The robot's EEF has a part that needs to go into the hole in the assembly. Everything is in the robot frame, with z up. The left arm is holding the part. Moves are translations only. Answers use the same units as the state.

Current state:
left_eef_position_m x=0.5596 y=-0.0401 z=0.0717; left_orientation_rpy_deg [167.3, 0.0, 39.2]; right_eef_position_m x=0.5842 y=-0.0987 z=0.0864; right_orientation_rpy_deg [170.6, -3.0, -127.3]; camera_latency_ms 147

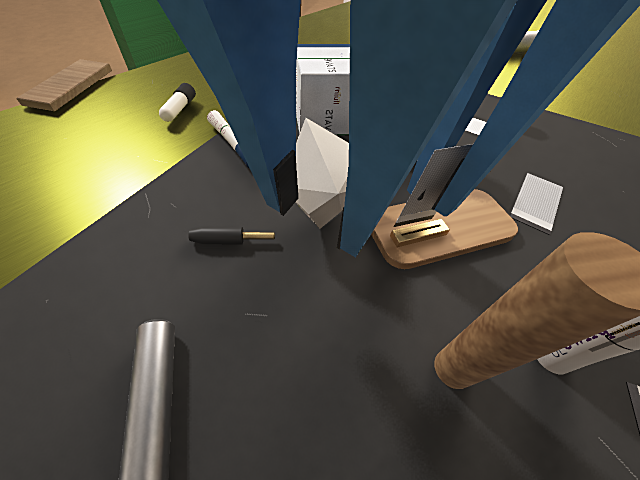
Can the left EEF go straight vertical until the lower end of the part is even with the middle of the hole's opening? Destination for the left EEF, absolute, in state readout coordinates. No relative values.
x=0.5596 y=-0.0401 z=0.0699
